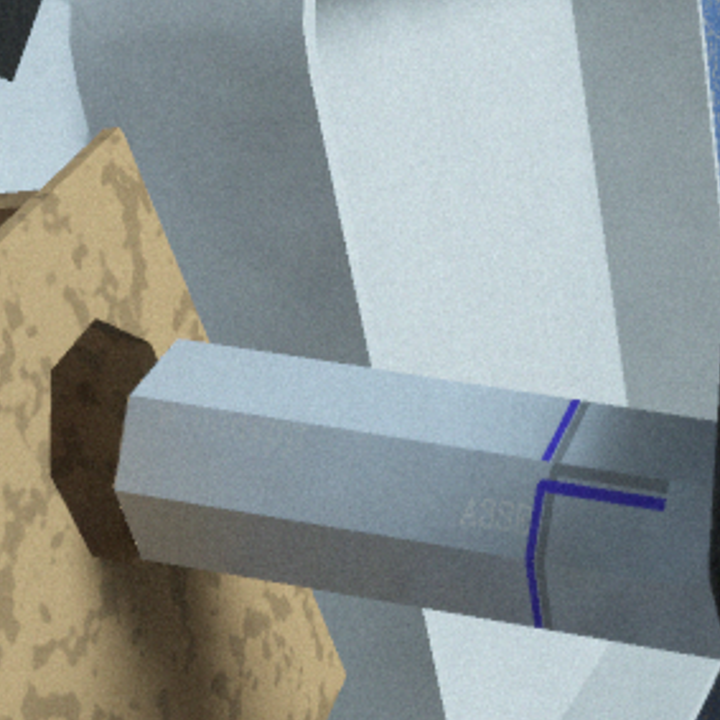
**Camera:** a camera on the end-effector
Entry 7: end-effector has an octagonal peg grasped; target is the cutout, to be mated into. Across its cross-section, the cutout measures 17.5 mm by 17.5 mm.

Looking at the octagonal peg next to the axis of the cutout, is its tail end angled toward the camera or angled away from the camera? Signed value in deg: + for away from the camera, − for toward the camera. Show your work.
If it were straight, the octagonal peg would be seen about 61° from end-on
It's seen about 60° from end-on
Its tail end leans 61 - 60 = 1° toward the camera, so its tip points away from the camera
So: -1
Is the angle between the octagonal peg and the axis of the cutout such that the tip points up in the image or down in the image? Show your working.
Tip at (179, 452)
30 mm back along its center line: (564, 515)
If it were straight, that would be at (570, 425)
The difference has a component of 89.0 px down in the image
At about 13.95 px/mm, that's 89.0 / 13.95 = 6.4 mm
Its tail end leans asin(6.4 / 30) = 12° that way, so its tip points up in the image
So: up
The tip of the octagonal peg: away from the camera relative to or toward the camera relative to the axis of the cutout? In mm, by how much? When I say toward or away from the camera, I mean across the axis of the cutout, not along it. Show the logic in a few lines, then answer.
Tip at (179, 452), cutout at (122, 445)
Gap along the axis ≈ 4.1 mm
Pushed straight in, it lands at (127, 455)
Its miss has a component of 4.2 px away from the camera
Scale that way ≈ 7.48 px/mm
Offset = 4.2 / 7.48 = 0.6 mm
So: away, 0.6 mm
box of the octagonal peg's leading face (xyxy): [112, 340, 238, 559]
